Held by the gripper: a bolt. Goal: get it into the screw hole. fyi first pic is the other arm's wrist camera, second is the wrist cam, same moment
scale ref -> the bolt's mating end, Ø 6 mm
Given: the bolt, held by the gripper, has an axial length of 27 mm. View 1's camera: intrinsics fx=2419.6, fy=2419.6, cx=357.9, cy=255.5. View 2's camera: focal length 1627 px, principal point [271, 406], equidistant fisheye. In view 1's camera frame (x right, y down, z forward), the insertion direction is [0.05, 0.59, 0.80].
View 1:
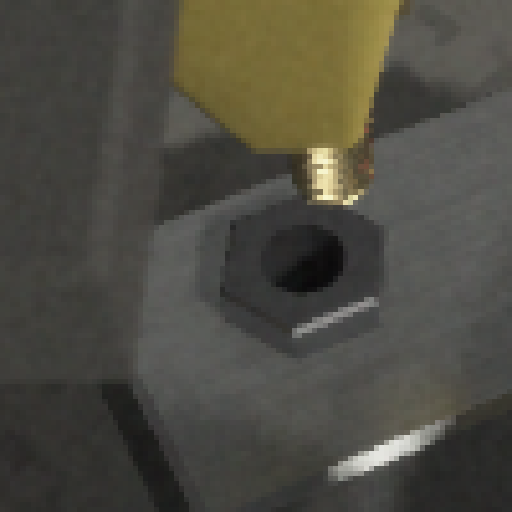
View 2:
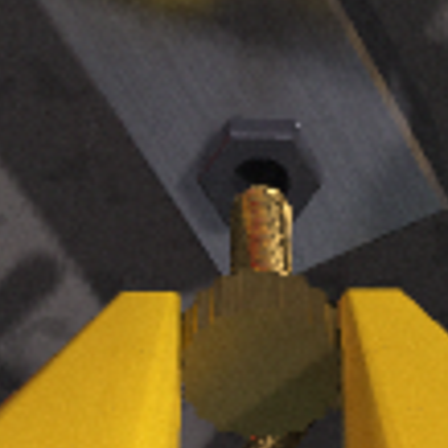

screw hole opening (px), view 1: [303, 258]
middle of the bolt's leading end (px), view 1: [332, 174]
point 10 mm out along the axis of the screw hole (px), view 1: [293, 173]
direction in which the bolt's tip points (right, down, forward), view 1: [0.05, 0.59, 0.80]
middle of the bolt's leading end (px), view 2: [260, 210]
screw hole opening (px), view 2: [259, 183]
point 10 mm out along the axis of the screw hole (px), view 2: [260, 234]
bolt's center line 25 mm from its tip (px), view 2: [260, 364]
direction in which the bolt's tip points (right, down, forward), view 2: [-0.01, -0.63, 0.78]
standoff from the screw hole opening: 10 mm
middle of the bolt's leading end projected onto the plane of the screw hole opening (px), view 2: [259, 160]
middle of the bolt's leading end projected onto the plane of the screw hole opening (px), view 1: [340, 259]
